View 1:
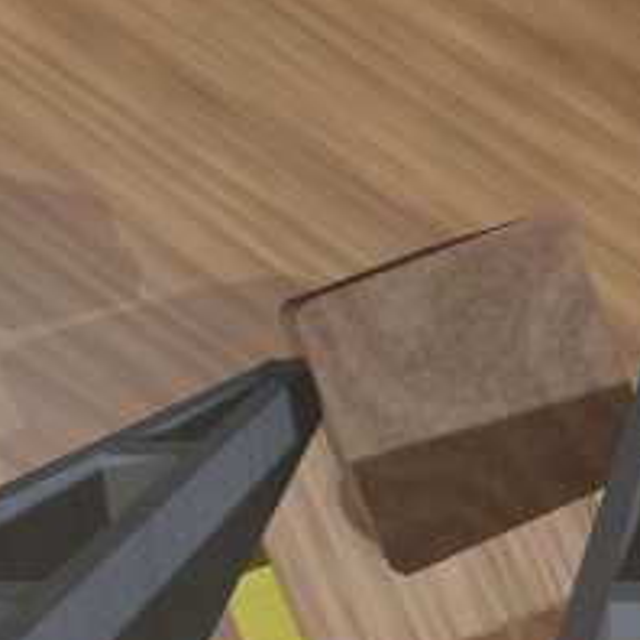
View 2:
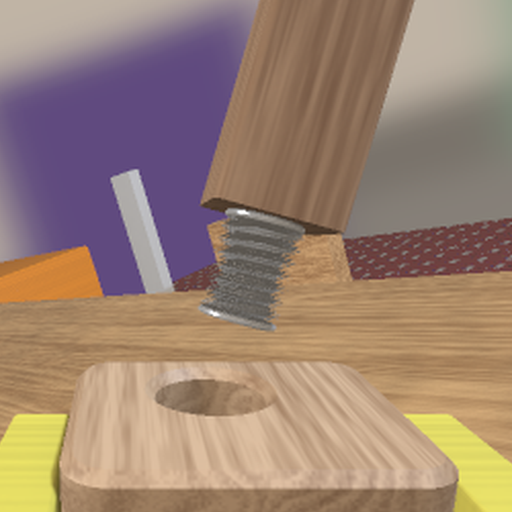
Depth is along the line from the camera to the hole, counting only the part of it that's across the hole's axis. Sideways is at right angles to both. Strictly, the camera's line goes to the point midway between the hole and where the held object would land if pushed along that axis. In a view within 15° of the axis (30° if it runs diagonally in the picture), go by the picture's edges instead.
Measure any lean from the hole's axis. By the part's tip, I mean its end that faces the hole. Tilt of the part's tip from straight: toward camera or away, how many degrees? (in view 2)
Toward, 11°
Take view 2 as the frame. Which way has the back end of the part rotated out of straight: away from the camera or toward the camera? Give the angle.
Away from the camera, 11°
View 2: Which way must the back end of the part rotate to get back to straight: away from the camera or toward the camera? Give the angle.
Toward the camera, 11°
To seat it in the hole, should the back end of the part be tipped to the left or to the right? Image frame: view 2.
left
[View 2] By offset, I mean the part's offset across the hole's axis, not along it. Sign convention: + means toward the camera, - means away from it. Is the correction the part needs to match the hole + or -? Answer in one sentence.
The correction is +.
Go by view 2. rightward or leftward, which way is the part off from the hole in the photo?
rightward
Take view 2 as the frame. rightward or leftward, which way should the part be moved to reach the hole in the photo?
leftward
